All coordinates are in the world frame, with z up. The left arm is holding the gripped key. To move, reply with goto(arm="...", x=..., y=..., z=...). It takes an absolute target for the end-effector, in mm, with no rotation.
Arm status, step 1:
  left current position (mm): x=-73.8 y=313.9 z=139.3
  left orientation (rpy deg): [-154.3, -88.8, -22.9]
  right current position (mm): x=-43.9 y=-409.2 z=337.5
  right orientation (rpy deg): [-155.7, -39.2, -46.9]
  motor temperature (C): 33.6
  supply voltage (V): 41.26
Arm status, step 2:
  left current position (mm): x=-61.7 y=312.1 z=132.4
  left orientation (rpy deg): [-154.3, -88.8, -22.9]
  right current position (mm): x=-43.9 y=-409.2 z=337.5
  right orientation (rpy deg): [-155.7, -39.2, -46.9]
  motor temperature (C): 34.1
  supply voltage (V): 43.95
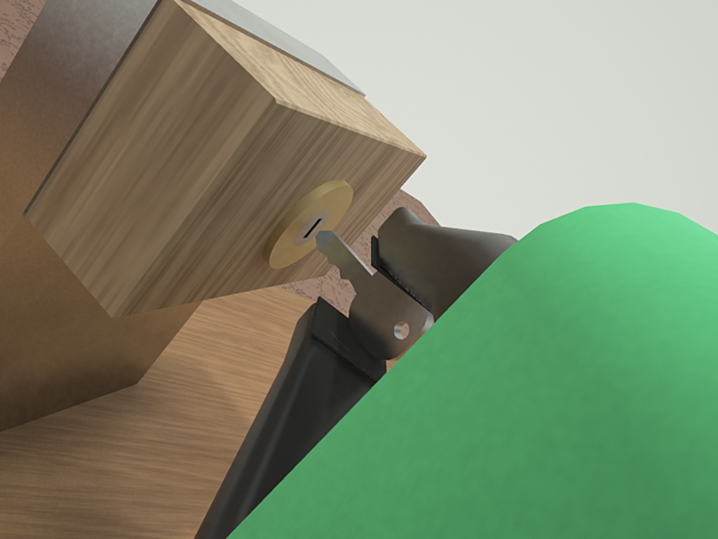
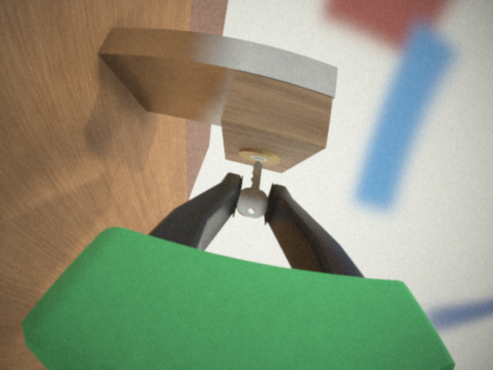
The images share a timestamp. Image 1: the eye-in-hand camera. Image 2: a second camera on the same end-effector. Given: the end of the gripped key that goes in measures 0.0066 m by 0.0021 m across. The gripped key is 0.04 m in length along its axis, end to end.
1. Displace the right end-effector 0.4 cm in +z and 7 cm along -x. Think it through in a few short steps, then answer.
Now at x=-43.9 y=-409.2 z=337.5
Move by x=-70.0 y=0.0 z=4.0
x: -43.9 - 70.0 = -113.9
y: -409.2 + 0.0 = -409.2
z: 337.5 + 4.0 = 341.5
Final answer: goto(arm="right", x=-113.9, y=-409.2, z=341.5)
